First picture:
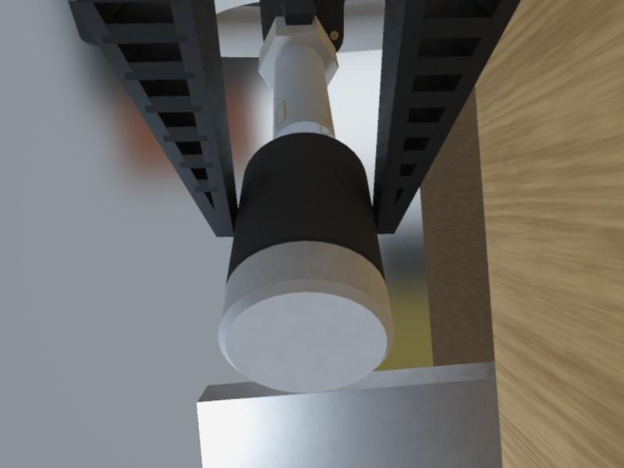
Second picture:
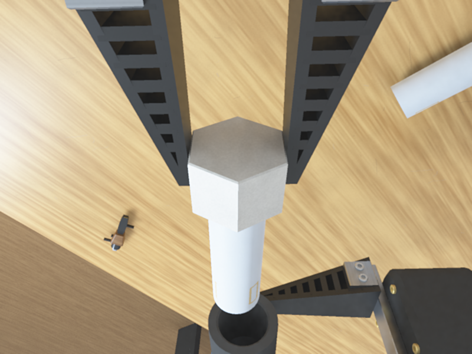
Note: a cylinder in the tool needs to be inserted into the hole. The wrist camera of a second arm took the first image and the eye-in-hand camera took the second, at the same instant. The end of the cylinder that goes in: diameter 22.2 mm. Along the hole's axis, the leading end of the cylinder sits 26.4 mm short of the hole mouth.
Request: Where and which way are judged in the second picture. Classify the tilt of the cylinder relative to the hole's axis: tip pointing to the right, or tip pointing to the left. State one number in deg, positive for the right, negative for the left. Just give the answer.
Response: -2

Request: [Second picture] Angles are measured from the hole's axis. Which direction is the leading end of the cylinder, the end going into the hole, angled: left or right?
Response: left

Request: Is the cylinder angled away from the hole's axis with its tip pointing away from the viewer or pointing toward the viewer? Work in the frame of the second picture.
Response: Away

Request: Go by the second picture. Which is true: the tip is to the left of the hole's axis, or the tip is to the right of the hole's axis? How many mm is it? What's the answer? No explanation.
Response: 2.9 mm left
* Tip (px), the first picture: (304, 150)
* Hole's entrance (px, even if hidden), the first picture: (305, 187)
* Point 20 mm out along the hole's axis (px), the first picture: (305, 152)
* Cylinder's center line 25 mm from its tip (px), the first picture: (302, 114)
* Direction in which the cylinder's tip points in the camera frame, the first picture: [0.05, 0.66, -0.75]
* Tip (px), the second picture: (236, 292)
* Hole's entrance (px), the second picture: (243, 320)
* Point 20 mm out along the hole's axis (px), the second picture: (242, 299)
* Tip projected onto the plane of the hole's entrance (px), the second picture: (237, 320)
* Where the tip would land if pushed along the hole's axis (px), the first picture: (305, 195)

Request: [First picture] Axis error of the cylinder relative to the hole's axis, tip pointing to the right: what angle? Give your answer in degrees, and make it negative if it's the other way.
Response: 2

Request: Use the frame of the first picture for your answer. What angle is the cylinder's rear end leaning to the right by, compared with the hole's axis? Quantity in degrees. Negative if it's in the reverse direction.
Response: -2
